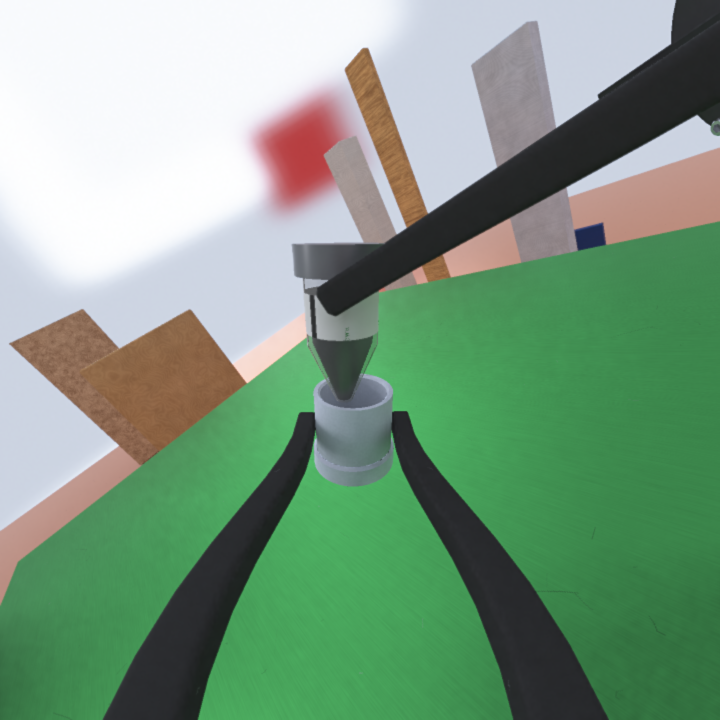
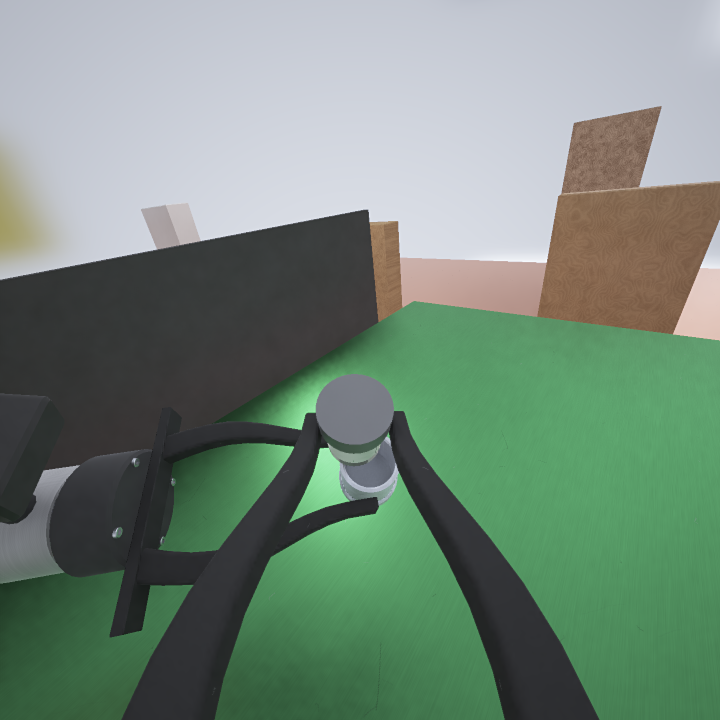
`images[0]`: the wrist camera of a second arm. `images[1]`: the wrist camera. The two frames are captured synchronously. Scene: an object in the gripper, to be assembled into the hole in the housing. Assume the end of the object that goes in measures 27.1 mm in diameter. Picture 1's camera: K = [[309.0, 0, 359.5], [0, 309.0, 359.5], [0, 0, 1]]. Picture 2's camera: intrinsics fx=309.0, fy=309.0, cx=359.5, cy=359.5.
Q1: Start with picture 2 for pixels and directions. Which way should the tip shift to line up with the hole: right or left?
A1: Right

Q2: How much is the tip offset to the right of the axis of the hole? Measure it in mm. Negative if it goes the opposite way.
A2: -9.1

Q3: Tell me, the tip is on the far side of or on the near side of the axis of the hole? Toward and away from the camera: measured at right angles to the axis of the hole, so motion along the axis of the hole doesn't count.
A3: Far side

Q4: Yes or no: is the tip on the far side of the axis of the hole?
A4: Yes

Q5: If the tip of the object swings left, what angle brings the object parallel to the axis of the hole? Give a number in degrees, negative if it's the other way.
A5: 0
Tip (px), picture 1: (344, 398)
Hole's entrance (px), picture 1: (353, 389)
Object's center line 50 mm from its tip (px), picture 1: (340, 273)
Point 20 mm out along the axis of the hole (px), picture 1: (353, 346)
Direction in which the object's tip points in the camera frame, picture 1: [0.01, 0.93, 0.37]
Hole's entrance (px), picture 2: (369, 460)
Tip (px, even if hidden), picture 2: (354, 455)
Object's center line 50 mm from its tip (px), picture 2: (354, 417)
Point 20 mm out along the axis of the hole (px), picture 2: (371, 447)
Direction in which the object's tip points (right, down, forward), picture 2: [-0.02, 0.59, 0.81]
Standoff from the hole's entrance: 0.4 mm
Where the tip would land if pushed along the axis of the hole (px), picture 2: (354, 455)
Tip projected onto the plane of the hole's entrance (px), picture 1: (344, 399)

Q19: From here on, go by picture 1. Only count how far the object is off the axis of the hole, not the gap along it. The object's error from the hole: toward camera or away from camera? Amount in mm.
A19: Toward camera, 8.5 mm.
